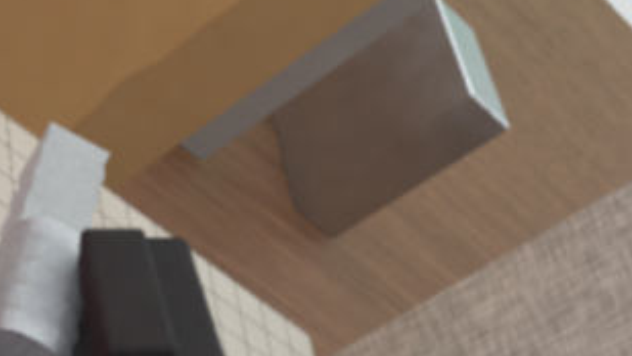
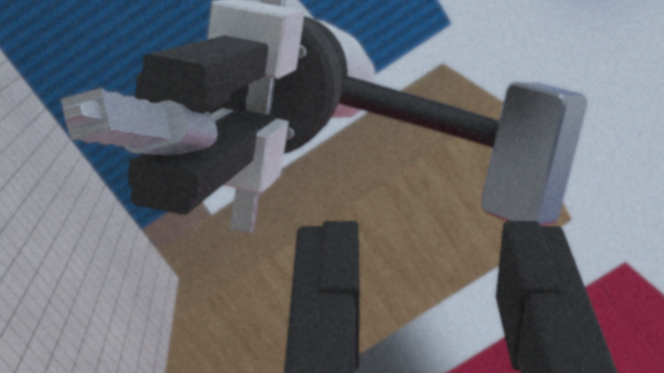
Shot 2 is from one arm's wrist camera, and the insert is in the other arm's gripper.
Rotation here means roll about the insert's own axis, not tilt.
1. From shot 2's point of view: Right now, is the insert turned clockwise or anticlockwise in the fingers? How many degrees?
Anticlockwise, 25 degrees
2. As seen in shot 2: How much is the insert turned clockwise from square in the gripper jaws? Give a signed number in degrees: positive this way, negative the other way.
-25
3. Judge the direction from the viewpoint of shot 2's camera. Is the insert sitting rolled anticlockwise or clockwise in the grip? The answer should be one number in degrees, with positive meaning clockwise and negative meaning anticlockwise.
-25
